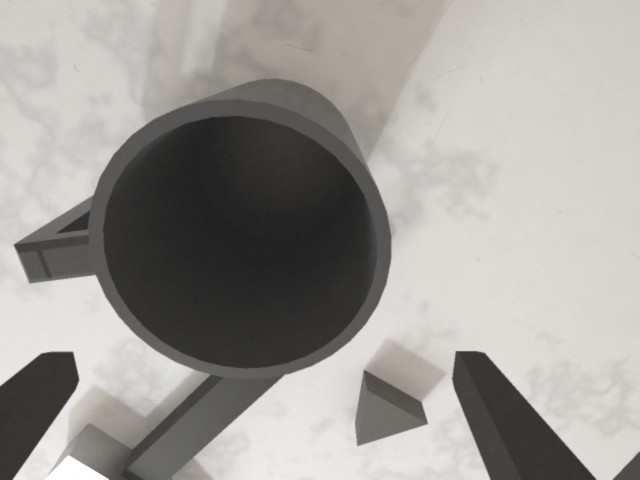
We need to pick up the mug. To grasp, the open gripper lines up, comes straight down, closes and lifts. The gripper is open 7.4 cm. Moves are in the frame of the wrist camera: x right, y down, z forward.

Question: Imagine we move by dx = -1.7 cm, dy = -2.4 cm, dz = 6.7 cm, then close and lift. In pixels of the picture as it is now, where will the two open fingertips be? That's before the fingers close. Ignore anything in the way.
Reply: (130, 240) and (348, 240)

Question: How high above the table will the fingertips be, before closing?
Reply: 5.7 cm

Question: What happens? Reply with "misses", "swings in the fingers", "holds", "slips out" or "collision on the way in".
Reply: collision on the way in

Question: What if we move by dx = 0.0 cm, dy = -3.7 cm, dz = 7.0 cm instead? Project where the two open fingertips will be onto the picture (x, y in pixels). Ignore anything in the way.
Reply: (182, 205) and (395, 205)

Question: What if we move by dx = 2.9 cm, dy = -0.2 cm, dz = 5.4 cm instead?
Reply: (258, 313) and (496, 313)

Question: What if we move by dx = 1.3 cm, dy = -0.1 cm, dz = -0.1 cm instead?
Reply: (140, 361) and (522, 360)

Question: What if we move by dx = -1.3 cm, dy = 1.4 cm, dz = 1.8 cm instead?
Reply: (62, 406) and (378, 406)

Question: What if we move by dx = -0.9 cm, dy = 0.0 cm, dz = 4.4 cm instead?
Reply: (124, 324) and (379, 324)

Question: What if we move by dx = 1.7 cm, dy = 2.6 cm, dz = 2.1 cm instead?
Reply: (193, 449) and (499, 449)
